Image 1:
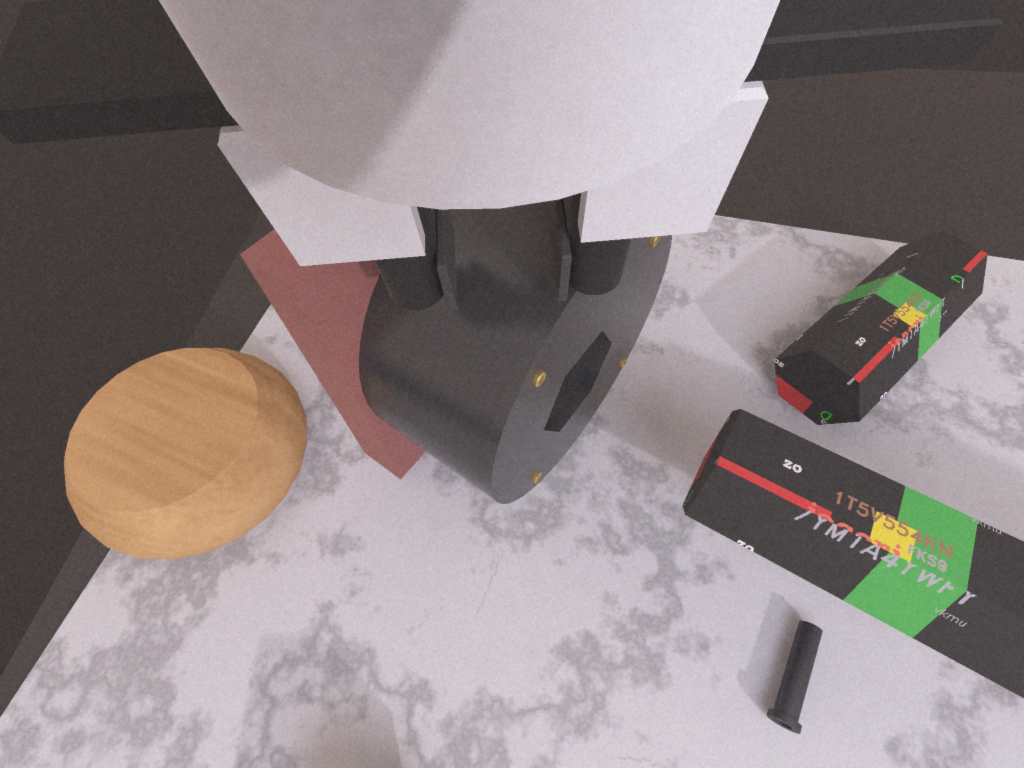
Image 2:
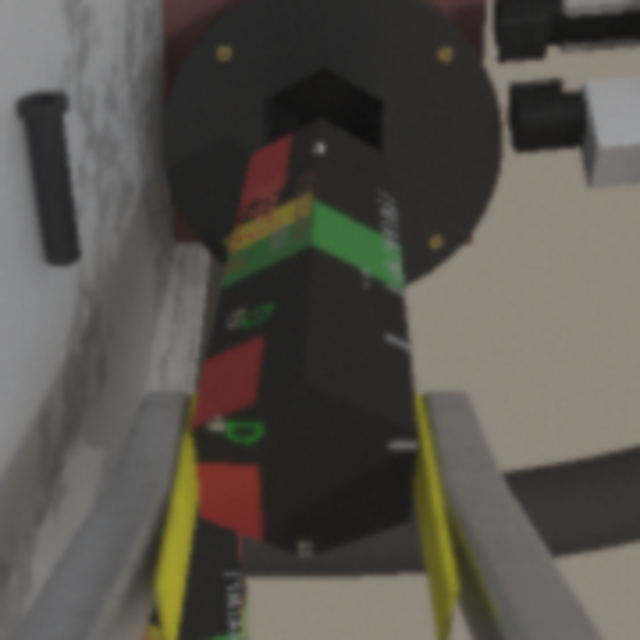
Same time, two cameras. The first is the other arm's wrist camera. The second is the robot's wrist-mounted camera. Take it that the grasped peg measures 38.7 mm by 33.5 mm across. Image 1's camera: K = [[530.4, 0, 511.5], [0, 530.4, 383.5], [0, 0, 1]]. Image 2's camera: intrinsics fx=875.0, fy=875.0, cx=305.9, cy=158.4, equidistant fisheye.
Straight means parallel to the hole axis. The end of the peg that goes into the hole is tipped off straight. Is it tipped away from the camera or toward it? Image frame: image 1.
toward
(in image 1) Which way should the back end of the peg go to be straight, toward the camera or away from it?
Toward the camera, by 4°.
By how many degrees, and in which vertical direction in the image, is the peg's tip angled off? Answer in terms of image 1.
4° down
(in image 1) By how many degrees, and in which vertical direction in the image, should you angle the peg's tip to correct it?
4° up
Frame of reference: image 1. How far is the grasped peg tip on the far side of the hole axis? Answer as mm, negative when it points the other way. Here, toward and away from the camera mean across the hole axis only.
1.2
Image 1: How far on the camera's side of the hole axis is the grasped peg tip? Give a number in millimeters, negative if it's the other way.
-1.2
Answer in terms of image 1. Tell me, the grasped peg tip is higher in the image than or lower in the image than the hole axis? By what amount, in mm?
Lower, 0.1 mm
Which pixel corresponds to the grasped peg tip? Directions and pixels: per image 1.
(709, 460)
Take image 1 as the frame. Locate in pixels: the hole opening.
(579, 384)
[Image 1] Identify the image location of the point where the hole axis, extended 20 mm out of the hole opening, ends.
(633, 415)
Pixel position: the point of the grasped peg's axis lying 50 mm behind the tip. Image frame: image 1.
(885, 549)
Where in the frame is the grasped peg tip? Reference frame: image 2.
(320, 191)
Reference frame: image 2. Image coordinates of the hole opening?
(323, 133)
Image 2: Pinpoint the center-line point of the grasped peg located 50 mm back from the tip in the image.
(314, 303)
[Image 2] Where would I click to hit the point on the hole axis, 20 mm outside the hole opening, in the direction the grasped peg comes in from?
(323, 155)
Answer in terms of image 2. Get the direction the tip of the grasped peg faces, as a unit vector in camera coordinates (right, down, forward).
[0.04, -0.41, 0.91]
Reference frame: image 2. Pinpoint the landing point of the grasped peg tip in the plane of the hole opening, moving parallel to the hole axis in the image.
(319, 135)
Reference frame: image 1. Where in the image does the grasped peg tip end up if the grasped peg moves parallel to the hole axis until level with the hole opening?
(580, 385)
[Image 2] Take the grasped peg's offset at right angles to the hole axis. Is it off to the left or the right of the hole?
left
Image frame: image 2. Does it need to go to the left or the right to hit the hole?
right
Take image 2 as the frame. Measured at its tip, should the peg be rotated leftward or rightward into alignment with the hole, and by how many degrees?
Leftward, 2°
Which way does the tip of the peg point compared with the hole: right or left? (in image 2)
Right
